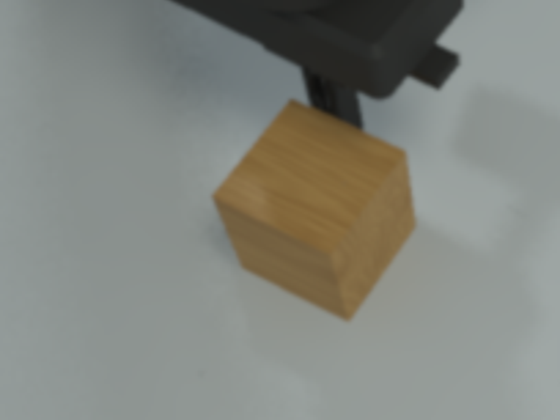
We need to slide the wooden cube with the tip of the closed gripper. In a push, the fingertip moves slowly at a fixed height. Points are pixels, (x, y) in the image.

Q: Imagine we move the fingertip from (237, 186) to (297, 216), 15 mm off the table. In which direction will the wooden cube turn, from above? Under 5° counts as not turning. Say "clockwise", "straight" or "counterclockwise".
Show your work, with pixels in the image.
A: In the image, it goes mostly right.
The center of mass is at (320, 212). Projected to the push's height, it's at (324, 227).
The push's line passes through the center of mass.
Pushing right, through the center of mass, slides it with almost no turn.
Answer: straight
